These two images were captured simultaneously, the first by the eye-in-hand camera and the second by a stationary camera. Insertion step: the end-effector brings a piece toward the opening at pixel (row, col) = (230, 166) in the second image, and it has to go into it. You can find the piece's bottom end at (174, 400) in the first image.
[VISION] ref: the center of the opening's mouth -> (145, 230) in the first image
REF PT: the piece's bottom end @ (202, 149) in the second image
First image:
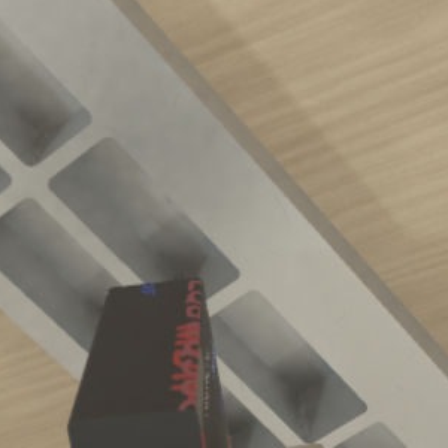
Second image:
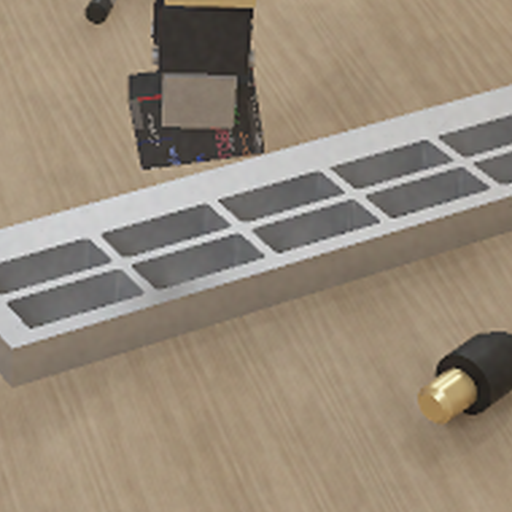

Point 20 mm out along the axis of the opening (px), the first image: (141, 319)
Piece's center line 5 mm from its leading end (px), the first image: (172, 428)
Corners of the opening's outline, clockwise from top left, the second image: (98, 233), (206, 202), (233, 226), (124, 259)
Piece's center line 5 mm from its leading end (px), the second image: (199, 134)
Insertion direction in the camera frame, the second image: [-0.01, 0.85, 0.53]
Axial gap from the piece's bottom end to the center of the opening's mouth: 25.1 mm
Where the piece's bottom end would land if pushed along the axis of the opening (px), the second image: (198, 225)
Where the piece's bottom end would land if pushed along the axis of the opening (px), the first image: (173, 272)
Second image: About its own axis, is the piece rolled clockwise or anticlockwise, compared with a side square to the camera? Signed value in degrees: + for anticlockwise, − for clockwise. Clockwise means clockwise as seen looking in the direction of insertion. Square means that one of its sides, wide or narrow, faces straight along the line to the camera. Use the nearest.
-3.9
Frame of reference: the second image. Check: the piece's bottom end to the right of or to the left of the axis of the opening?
Right
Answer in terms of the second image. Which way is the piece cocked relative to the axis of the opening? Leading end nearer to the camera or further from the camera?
Further
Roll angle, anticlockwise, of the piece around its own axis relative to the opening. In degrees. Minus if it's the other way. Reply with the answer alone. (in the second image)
-29.9
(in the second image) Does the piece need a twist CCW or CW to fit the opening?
It needs a 29.9° twist CCW.
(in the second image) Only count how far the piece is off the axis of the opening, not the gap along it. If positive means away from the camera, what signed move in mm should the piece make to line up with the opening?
-3.5 mm
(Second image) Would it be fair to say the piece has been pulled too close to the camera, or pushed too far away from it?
pushed
